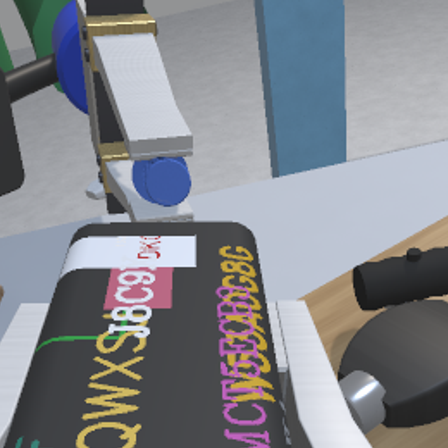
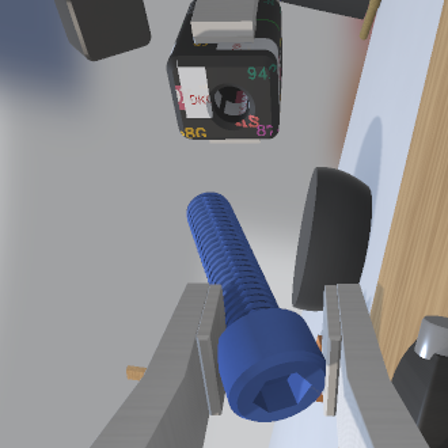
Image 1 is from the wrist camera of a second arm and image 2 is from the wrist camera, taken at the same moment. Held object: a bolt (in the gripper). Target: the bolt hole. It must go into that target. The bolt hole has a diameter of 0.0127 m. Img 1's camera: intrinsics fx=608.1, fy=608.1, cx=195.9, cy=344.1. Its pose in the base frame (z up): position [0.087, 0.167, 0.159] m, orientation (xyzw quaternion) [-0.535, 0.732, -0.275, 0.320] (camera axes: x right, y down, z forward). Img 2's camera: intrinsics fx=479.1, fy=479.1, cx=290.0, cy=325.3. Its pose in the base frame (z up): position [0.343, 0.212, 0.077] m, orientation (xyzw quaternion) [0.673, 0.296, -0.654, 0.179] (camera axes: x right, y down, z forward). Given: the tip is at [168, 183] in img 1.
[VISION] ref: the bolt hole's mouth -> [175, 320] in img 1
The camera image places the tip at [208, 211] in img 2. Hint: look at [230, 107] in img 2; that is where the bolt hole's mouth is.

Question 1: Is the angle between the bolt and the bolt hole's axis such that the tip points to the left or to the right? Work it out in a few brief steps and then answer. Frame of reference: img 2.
Tip at [208, 211]
50 mm back along its center line: [264, 349]
If it were straight, that would be at [177, 377]
The difference has a component of 78.8 px to the right
At about 5.28 px/mm, that's 78.8 / 5.28 = 14.9 mm
Its tail end leans asin(14.9 / 50) = 17° that way, so its tip points to the left
Answer: left
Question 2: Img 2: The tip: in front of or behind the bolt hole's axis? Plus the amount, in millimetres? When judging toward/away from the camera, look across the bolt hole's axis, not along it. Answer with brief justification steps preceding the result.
Img 2: tip at [208, 211], bolt hole at [230, 107]
Img 1: tip at [168, 183], bolt hole at [175, 320]
Let g be the gap along the axis, d the offset away from img 2's camera, and s the offset to the right in img 2
s ≈ -0.8 mm
In img 2 it looks 25.3 mm out along the axis: 0.47 g + 0.88 d = 25.3
In img 1 it looks -3.1 mm across the axis (right is positive): 0.94 d + 0.34 s = -3.1
Solving: g = 59.5 mm, d = -3.0 mm
Answer: 3.0 mm in front
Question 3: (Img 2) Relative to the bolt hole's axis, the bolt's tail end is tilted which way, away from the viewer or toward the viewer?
toward
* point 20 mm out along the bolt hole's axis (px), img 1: [177, 262]
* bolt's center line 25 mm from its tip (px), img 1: [163, 178]
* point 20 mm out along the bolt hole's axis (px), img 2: [225, 139]
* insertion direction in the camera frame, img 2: [0.02, -0.78, 0.62]
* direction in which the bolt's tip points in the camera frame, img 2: [-0.32, -0.68, 0.66]
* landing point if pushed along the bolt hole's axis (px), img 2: [230, 98]
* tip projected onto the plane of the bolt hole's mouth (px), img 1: [157, 321]
